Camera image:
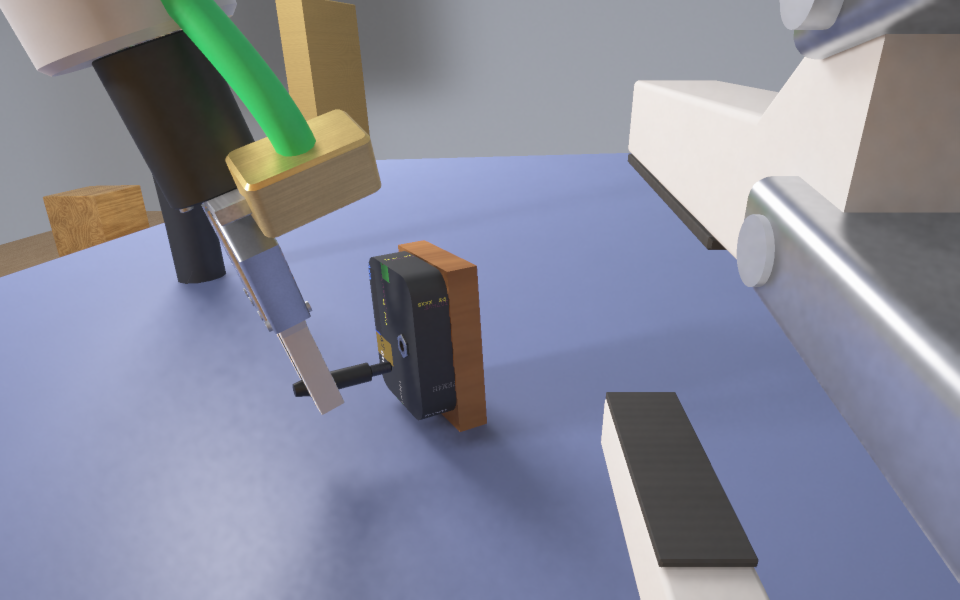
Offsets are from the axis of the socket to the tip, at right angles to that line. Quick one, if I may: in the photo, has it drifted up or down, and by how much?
Down, 8 mm
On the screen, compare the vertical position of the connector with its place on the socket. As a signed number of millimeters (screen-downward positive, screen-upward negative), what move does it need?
-8 mm
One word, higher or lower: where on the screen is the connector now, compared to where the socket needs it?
lower
